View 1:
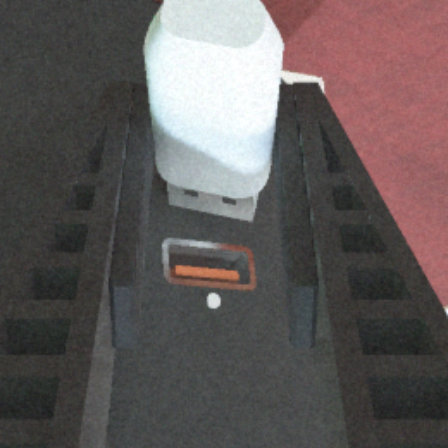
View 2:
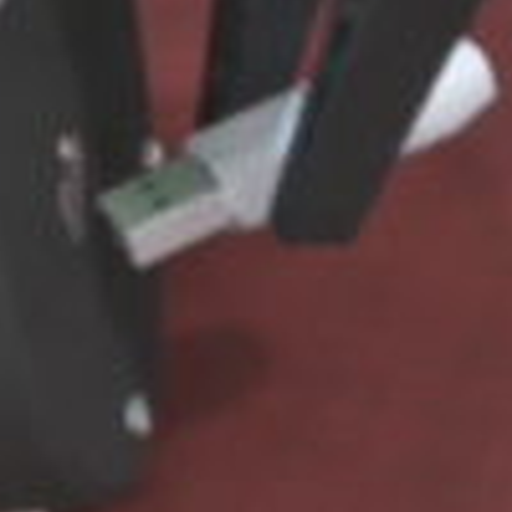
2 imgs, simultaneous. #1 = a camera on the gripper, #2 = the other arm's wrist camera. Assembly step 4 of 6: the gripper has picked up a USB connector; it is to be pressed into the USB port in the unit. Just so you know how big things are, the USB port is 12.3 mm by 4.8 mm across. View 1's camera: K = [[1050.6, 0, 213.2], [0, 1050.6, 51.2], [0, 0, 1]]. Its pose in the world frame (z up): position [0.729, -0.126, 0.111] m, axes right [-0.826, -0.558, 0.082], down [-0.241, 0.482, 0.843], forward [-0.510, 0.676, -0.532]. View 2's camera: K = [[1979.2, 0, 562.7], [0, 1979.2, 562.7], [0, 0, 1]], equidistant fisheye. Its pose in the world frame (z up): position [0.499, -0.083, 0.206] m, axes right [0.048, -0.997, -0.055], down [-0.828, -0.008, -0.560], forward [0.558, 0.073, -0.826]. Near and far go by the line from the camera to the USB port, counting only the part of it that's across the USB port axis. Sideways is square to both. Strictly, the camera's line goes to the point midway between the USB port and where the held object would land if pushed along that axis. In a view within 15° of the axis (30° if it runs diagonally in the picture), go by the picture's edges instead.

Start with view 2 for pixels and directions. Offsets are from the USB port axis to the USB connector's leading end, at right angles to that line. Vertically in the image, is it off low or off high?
Low
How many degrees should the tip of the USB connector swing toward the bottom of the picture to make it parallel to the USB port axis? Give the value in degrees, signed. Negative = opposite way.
-18
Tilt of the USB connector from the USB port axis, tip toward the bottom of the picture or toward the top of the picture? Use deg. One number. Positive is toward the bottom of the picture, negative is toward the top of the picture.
18
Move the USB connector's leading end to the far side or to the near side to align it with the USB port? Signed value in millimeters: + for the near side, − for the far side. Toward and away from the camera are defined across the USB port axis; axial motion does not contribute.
5.9
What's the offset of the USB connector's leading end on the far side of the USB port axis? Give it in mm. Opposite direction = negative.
5.9
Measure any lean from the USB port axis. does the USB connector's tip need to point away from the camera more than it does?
yes
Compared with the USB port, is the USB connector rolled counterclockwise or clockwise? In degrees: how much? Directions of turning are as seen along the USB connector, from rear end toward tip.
17° clockwise
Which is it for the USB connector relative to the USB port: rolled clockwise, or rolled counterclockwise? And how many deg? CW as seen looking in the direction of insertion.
17° clockwise
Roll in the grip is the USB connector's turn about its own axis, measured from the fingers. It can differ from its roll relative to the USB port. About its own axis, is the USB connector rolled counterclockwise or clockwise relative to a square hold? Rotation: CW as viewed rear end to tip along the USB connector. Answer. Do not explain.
clockwise
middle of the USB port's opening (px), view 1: (209, 264)
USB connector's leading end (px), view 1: (213, 199)
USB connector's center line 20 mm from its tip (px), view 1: (213, 133)
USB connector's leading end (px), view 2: (115, 233)
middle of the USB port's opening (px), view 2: (73, 182)
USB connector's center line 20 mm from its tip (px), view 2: (272, 158)
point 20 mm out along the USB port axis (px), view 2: (252, 158)
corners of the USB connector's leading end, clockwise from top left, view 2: (93, 198), (124, 235), (138, 269), (107, 231)
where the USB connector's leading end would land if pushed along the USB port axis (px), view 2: (91, 236)
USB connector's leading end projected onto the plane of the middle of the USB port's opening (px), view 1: (205, 207)
